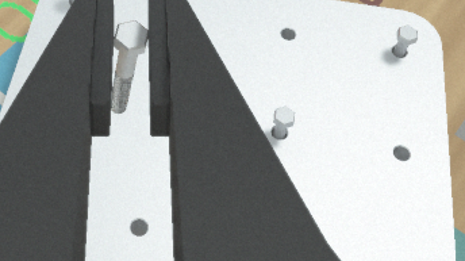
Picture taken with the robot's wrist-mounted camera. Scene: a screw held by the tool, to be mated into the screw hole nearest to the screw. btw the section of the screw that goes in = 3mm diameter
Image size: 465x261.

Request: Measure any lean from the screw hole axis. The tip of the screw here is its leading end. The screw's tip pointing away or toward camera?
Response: away
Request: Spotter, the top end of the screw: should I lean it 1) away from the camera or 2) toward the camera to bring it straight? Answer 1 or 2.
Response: 1
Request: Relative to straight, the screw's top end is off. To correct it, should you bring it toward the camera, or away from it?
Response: away
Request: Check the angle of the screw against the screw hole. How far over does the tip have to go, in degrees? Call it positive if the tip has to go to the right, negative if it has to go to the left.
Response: +6°
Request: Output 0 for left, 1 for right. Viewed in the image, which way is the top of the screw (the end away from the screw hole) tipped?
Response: 1
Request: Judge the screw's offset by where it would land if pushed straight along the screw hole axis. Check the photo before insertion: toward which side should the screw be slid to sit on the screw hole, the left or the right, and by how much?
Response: The right, 3.7 mm
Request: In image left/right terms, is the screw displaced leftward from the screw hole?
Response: Yes
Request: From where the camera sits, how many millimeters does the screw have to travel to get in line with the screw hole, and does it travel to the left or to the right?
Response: 3.7 mm, to the right
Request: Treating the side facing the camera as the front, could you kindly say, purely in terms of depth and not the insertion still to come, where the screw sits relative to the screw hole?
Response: In front of it
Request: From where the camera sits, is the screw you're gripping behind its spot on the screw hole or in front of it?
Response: In front
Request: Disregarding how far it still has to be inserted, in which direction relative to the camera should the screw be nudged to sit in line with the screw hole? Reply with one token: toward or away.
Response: away
